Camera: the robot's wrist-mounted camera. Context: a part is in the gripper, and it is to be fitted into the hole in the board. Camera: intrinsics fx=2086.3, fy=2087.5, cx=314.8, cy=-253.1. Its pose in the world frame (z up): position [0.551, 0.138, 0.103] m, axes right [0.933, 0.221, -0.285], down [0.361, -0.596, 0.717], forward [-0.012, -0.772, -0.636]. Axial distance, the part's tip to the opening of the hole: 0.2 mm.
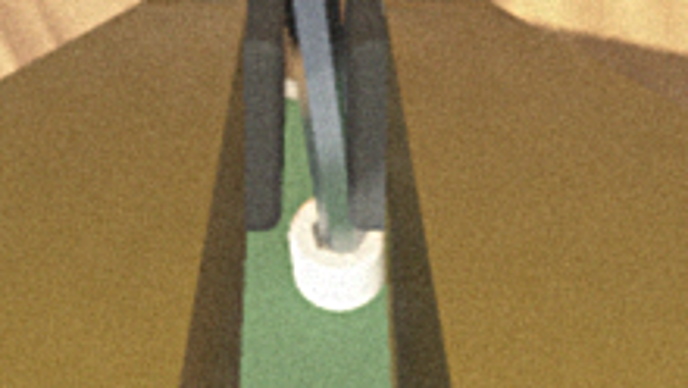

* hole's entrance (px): (337, 231)
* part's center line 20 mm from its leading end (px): (324, 96)
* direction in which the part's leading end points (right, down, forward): [0.08, 0.65, 0.76]
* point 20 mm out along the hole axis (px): (322, 84)
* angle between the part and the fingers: 54.8°
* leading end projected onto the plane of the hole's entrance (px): (344, 236)
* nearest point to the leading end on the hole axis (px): (336, 229)

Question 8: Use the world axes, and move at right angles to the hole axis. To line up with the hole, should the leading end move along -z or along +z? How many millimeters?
0.3 mm -z

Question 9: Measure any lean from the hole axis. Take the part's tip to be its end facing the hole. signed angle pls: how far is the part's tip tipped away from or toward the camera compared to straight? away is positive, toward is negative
+1.7°

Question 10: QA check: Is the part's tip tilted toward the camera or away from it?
The tip is tilted 1.7° away from the camera.

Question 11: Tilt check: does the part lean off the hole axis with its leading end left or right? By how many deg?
1.3° right

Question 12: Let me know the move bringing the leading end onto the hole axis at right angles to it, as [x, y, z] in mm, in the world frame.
[-0.7, -0.2, -0.3]

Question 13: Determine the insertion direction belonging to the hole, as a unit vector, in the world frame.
[0.29, -0.96, 0.00]

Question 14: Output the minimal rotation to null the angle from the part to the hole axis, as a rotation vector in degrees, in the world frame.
[-2, -1, -1]

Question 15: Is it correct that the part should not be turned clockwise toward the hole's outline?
No

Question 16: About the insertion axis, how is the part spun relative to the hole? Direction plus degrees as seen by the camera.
CCW 16.9°
